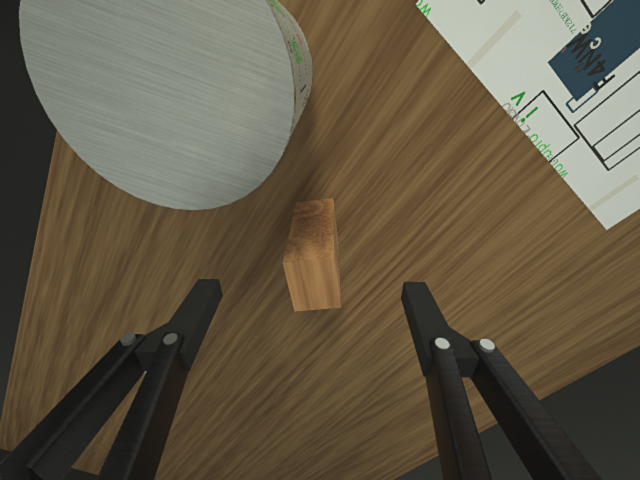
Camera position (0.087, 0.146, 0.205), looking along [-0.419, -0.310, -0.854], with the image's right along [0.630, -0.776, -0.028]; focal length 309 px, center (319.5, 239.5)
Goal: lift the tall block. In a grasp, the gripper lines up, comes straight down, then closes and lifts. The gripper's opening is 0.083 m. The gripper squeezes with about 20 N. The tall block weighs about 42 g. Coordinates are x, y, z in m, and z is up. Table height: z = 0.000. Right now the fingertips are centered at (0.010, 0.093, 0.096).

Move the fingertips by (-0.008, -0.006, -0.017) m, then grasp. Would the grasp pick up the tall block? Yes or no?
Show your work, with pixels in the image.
Open fingertips: (233, 281) and (392, 283)
Their height above the table: 0.079 m
Way in: clear.
Between the pads: nothing. They close 0.004 m short of it.
Answer: No
